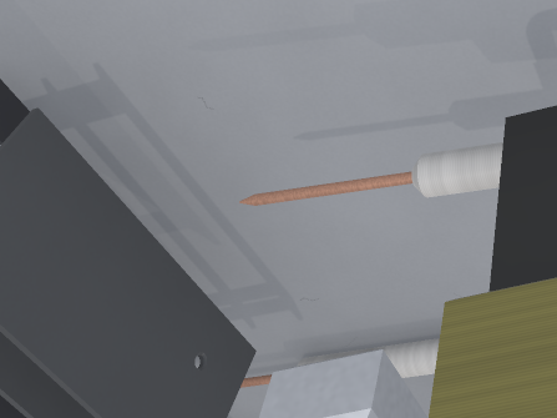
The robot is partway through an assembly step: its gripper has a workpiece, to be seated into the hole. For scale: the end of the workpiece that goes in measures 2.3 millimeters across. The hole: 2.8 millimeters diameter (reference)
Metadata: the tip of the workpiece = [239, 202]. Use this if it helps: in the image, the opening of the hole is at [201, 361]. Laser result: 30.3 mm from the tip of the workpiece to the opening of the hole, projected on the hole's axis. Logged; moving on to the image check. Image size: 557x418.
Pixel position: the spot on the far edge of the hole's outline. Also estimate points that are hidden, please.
[205, 360]
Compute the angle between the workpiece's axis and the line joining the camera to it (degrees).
58°
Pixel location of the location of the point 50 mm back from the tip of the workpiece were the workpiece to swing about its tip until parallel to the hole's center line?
[462, 151]
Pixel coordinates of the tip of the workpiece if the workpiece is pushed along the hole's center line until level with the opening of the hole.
[119, 229]
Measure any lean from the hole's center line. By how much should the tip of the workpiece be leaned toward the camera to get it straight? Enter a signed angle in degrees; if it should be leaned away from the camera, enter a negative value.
-7°
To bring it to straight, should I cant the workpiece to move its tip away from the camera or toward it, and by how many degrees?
Tip away from the camera, 7°
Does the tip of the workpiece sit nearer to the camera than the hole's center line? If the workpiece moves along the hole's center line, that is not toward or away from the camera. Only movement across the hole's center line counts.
Yes
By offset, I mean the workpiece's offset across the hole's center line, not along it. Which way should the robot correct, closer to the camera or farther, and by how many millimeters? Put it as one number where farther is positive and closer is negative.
+20.3 mm
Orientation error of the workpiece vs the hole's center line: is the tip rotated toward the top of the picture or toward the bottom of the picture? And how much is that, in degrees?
Up, 3°
